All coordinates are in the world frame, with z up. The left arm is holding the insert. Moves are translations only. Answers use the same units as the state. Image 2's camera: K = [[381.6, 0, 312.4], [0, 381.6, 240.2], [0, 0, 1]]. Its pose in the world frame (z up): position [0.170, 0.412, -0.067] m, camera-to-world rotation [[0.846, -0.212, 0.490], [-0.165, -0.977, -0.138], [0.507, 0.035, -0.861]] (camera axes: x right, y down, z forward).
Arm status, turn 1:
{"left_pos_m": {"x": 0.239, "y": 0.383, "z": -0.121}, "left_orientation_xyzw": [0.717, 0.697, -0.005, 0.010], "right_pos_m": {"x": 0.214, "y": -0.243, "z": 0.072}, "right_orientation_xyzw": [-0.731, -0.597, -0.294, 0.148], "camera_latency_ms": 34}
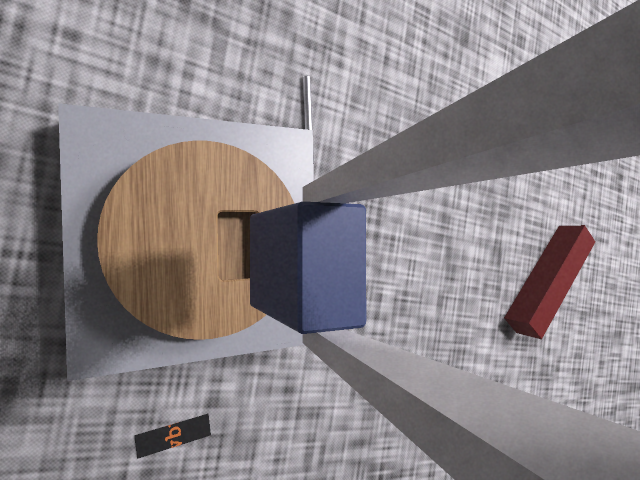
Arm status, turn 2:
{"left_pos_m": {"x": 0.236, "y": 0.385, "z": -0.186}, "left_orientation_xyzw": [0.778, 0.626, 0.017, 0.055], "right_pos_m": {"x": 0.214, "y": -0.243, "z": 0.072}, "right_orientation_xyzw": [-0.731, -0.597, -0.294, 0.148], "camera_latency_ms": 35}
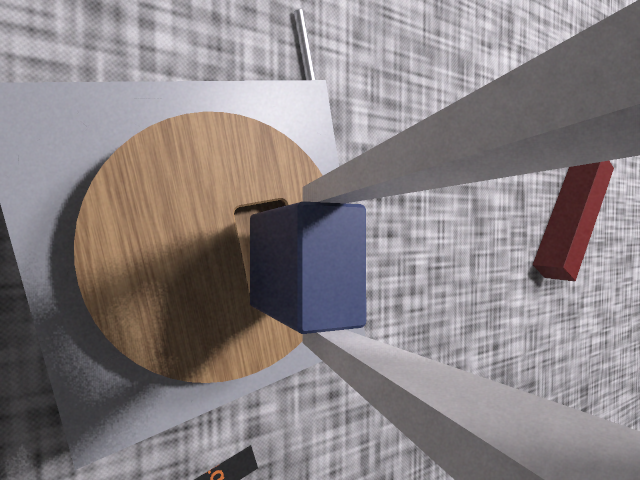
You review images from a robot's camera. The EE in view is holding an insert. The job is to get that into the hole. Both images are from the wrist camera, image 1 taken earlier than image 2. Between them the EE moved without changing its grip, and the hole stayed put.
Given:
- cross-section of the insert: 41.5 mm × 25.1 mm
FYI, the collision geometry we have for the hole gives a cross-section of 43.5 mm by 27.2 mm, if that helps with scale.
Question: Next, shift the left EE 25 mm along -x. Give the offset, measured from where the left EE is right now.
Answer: {"x": -0.025, "y": 0.000, "z": 0.000}
